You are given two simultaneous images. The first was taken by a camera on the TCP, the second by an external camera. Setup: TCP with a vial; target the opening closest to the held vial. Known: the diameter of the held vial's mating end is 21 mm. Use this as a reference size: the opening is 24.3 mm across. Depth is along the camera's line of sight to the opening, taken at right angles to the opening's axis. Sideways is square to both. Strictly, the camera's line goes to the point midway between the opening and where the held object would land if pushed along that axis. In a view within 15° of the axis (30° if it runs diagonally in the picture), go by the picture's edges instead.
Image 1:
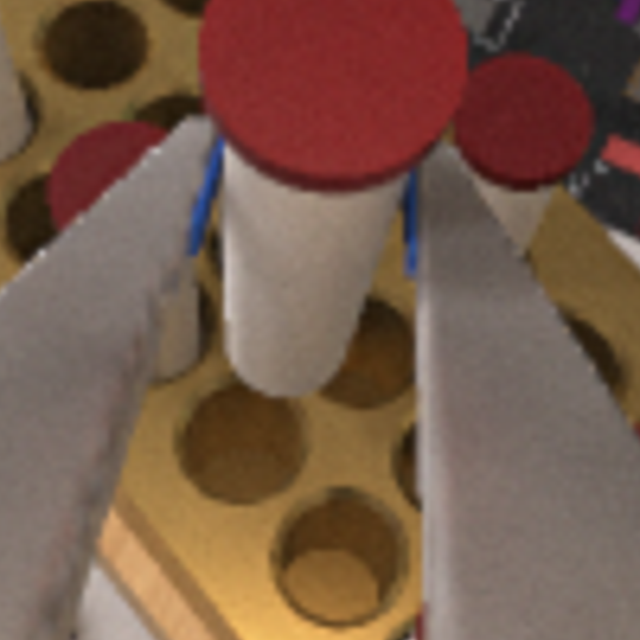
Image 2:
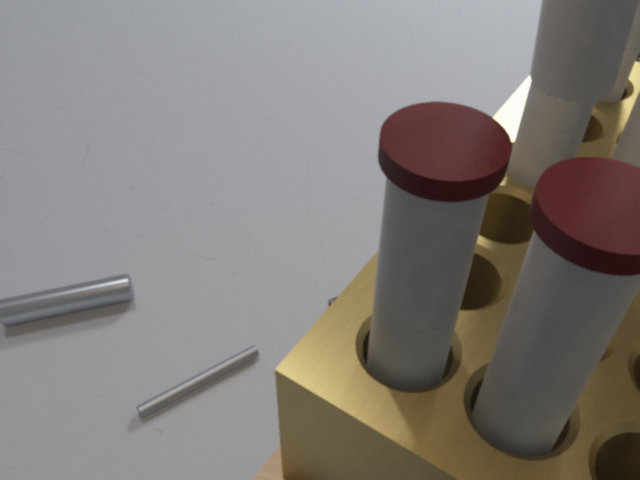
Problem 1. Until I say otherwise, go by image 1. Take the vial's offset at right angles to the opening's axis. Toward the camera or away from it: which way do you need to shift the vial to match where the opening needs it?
Toward
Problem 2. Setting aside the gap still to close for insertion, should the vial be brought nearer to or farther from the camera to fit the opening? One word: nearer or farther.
nearer
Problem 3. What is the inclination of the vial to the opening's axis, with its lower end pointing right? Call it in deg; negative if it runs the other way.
-1
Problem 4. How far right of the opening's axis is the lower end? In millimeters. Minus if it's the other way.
7.7
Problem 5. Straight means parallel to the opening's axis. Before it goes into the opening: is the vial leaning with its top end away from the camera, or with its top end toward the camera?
toward
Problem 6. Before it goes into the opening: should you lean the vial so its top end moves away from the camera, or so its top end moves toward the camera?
away
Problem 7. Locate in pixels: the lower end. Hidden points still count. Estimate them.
(286, 338)
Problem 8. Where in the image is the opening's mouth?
(242, 436)
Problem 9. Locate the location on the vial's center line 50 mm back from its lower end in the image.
(299, 260)
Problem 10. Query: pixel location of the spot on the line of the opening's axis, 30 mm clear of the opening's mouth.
(242, 393)
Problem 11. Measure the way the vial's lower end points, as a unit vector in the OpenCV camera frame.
[-0.13, 0.31, 0.94]
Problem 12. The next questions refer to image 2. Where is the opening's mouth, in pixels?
(504, 213)
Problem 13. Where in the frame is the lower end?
(571, 80)
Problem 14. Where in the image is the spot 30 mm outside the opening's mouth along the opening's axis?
(525, 136)
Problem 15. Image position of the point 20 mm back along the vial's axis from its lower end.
(587, 7)
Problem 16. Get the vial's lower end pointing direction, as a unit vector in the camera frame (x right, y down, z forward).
[0.09, 0.66, 0.74]
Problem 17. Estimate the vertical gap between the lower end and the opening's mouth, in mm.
52.8 mm
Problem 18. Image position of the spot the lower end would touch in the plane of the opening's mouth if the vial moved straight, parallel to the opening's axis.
(524, 227)
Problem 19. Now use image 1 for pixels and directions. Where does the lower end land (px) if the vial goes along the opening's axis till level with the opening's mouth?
(280, 422)
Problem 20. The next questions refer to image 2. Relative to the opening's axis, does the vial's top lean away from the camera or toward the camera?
toward
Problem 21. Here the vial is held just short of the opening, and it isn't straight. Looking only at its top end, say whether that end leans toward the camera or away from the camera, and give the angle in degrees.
Toward the camera, 5°
